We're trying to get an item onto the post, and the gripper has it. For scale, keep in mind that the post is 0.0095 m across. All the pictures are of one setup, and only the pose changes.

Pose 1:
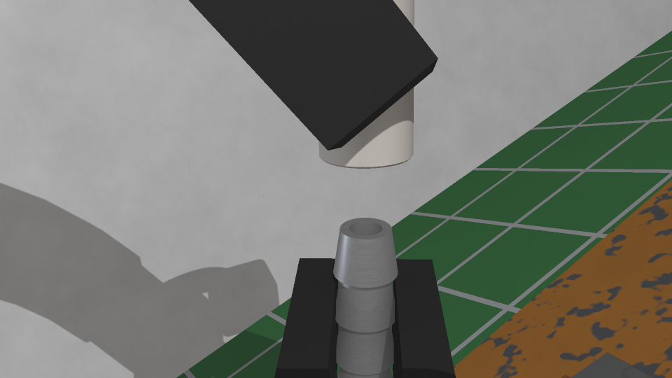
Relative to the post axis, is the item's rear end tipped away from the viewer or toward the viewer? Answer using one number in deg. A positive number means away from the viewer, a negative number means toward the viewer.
4
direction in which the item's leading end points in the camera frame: [0.03, 0.95, 0.31]
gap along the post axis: 11.0 mm

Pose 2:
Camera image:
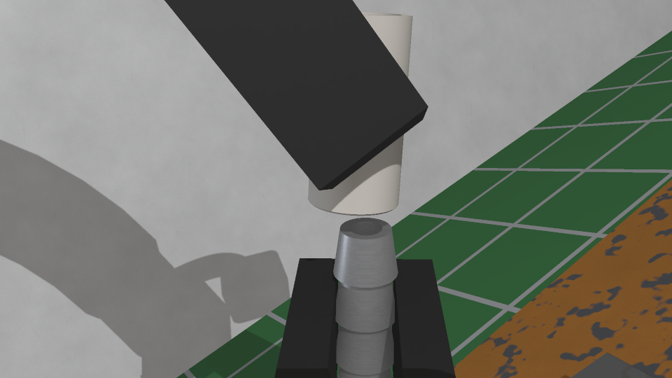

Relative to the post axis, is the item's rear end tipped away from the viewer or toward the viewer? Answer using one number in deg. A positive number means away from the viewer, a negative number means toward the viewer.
6
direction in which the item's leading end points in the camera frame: [-0.05, 0.96, 0.28]
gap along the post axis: 3.7 mm

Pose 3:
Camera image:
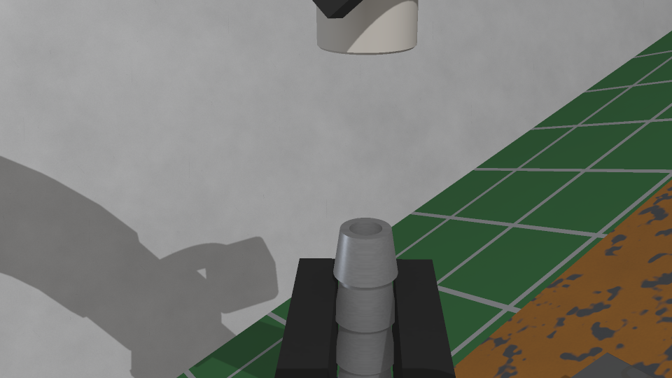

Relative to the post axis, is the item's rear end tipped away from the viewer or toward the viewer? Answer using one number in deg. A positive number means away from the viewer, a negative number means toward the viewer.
0
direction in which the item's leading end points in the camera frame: [0.01, 0.93, 0.37]
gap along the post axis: 26.1 mm
